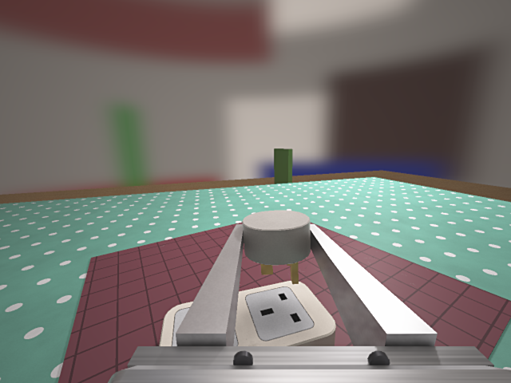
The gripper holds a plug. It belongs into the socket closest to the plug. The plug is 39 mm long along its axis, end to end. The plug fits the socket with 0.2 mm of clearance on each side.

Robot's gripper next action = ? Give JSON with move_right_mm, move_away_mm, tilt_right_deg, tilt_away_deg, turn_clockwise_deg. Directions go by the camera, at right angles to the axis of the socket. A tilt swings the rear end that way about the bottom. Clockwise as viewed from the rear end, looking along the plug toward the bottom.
{"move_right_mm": -0.9, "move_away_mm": 2.0, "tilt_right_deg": 2, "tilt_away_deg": -2, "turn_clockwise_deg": -16}

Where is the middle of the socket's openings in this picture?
(276, 309)

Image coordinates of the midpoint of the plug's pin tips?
(278, 272)

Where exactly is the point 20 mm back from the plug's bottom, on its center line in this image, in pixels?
(276, 245)

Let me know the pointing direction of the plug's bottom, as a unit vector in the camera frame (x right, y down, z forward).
[0.06, 0.98, 0.18]

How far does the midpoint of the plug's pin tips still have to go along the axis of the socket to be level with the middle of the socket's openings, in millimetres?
31.3 mm

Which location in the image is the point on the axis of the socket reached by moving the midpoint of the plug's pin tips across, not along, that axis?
(276, 271)

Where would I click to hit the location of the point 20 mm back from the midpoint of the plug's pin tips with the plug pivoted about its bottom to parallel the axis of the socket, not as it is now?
(277, 246)

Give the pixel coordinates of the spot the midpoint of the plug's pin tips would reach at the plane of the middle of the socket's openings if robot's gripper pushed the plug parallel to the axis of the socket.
(278, 311)

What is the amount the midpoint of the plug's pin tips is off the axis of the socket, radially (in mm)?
2.2
